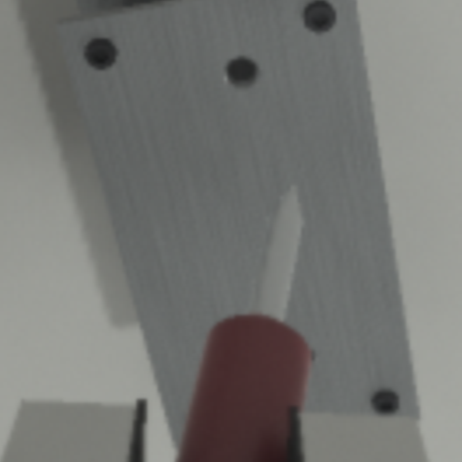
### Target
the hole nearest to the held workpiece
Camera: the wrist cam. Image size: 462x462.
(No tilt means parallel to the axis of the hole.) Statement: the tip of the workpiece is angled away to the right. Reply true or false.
true
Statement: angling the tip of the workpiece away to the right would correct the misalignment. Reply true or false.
false
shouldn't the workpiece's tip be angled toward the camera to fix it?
no
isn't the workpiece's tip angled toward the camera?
yes
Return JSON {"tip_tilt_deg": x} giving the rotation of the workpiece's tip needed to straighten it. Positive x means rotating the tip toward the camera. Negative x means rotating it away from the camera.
{"tip_tilt_deg": -10}
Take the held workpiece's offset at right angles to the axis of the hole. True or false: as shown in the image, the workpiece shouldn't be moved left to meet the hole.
False
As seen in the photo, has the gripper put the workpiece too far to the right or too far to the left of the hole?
It has put it too far to the right.
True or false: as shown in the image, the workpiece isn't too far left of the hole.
True
